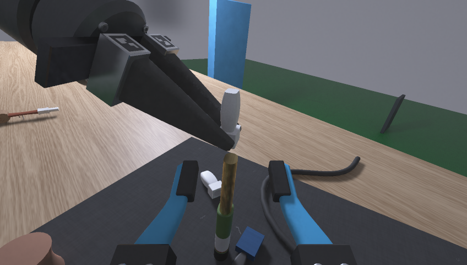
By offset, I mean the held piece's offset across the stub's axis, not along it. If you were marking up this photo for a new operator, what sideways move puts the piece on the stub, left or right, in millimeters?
Right, 2.6 mm

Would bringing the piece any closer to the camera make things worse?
No

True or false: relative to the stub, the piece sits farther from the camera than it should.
True

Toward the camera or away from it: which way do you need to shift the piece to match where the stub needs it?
Toward
